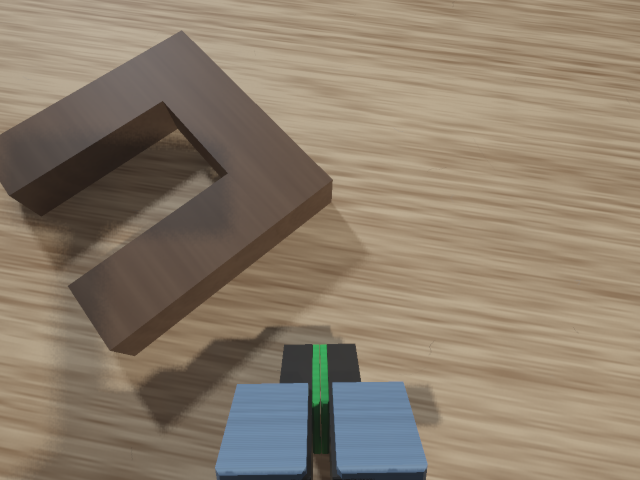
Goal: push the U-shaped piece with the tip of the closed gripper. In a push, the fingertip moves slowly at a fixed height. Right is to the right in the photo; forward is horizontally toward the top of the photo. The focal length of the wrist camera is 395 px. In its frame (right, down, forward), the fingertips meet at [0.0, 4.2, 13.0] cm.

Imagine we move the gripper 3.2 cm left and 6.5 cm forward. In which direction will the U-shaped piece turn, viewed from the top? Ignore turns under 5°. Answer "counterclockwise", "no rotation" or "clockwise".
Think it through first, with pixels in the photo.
The push goes from [320, 367] to [237, 193].
In the photo, it goes mostly up.
The center of mass is at [174, 166].
The push's line passes right of the center of mass.
Pushing up, right of the center of mass, turns it counterclockwise.
Answer: counterclockwise
